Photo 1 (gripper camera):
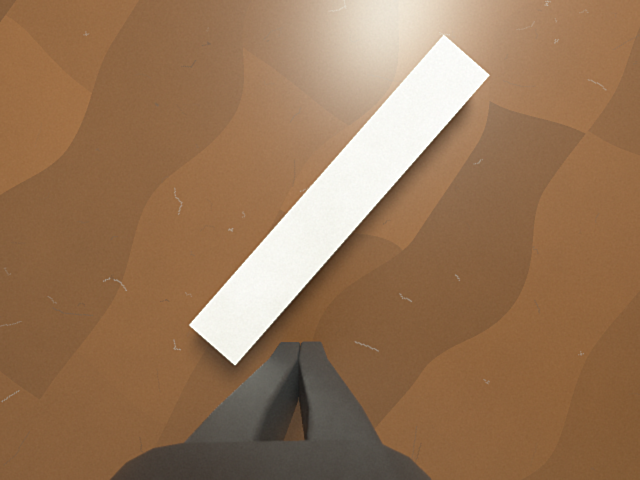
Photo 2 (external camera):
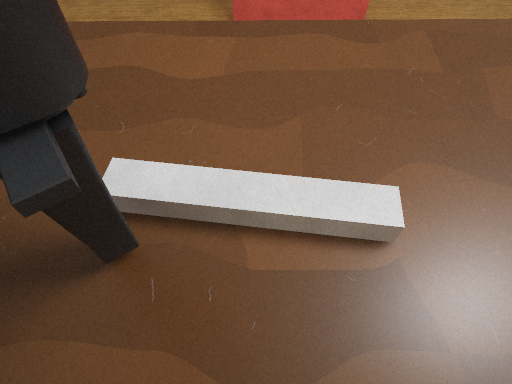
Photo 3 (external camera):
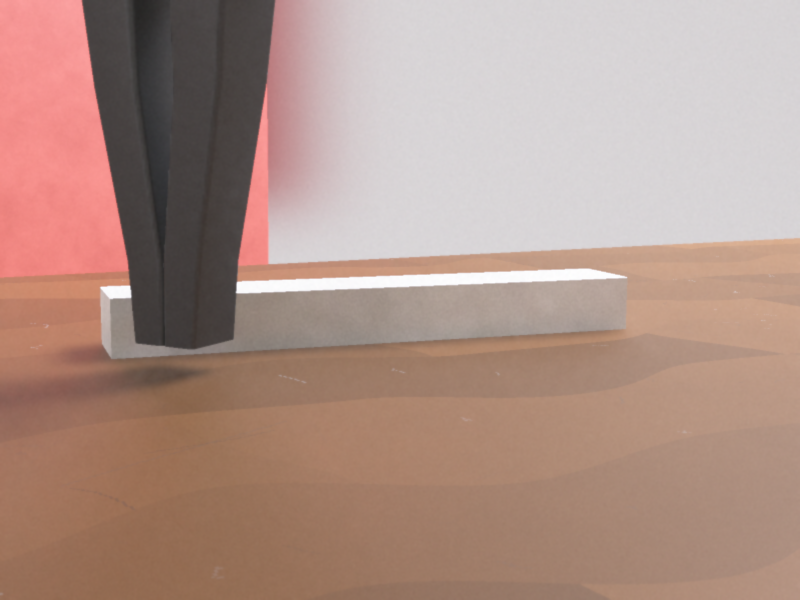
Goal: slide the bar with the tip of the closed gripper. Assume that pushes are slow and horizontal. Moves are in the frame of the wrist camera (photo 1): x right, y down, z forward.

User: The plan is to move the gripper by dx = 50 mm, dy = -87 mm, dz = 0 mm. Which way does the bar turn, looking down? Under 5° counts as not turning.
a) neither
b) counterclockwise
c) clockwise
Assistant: a

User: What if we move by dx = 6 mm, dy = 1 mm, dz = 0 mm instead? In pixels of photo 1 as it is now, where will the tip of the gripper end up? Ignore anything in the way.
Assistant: (315, 365)

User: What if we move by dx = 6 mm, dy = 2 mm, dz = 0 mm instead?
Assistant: (315, 366)

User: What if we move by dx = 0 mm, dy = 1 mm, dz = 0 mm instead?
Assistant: (300, 365)
